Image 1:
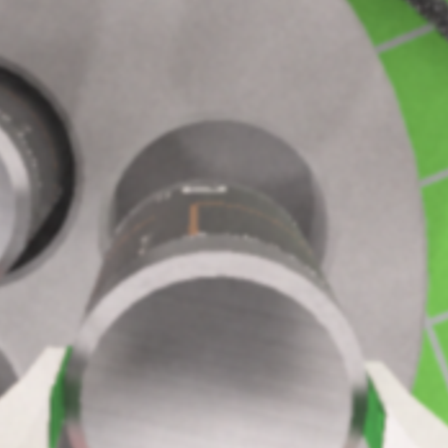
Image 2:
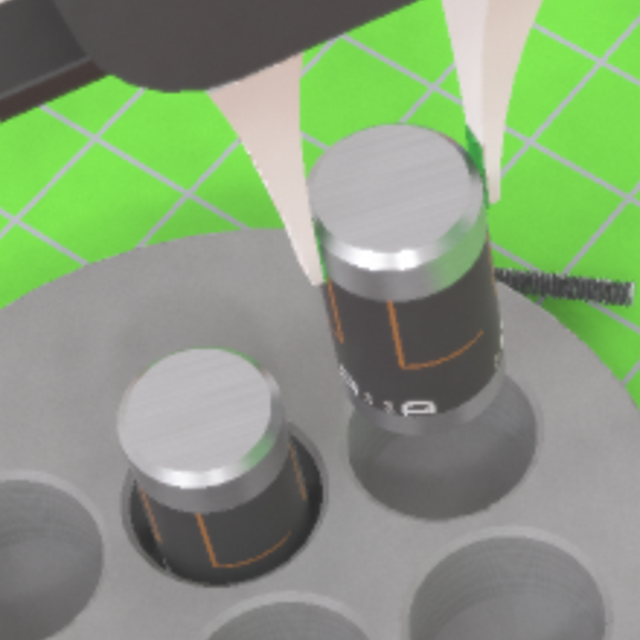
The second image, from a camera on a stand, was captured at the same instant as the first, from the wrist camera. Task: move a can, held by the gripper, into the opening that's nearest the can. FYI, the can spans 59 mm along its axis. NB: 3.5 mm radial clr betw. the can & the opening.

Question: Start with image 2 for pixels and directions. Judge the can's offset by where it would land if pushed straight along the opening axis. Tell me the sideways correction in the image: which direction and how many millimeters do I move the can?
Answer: Right, 1.2 mm
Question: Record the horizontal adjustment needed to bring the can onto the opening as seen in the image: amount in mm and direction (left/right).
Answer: 1.2 mm right
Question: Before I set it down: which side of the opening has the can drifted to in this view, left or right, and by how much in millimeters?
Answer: Left, 1.2 millimeters
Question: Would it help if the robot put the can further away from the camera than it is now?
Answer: Yes
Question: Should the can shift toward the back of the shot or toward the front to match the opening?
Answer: Toward the back
